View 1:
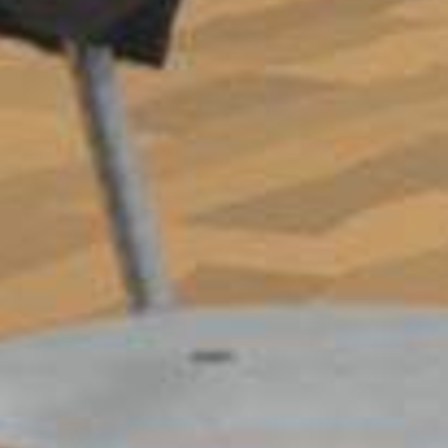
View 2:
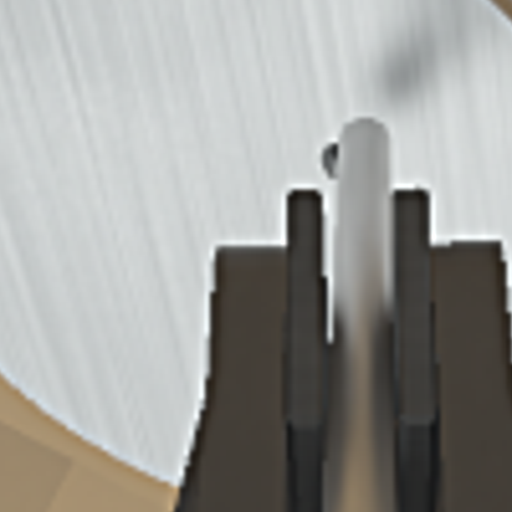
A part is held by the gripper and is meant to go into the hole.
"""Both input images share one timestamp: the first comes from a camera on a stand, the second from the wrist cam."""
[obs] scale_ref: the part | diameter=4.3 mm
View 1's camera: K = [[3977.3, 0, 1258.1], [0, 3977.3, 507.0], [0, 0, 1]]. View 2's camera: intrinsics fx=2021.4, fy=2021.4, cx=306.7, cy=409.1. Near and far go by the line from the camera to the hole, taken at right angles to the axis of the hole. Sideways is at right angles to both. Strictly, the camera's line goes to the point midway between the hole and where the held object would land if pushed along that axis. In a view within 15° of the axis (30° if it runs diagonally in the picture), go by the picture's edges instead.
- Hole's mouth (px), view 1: [211, 356]
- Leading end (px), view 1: [152, 313]
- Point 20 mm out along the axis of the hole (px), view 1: [205, 158]
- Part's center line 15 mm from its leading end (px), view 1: [116, 167]
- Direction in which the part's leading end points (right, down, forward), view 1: [0.24, 0.97, -0.01]
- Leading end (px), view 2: [364, 141]
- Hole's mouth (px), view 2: [346, 164]
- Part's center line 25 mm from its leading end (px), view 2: [362, 287]
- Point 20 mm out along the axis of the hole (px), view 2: [261, 317]
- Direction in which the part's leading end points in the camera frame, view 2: [0.03, -0.52, 0.86]
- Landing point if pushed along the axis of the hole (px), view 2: [379, 114]
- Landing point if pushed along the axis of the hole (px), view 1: [153, 350]
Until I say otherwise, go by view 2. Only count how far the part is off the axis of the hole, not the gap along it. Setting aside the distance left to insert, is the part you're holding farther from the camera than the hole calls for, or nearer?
Nearer
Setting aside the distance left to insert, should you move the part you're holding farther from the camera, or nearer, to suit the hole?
Farther
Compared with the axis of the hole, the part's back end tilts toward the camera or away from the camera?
Toward
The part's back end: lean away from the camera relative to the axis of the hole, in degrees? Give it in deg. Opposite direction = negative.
-19.9
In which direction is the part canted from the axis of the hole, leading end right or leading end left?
Left
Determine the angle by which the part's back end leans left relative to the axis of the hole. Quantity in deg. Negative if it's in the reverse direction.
-10.9
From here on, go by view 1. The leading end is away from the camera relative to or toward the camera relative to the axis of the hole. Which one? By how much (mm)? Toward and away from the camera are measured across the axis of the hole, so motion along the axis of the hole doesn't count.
3.4 mm away
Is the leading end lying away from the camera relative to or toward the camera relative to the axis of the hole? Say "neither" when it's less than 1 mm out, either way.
Away
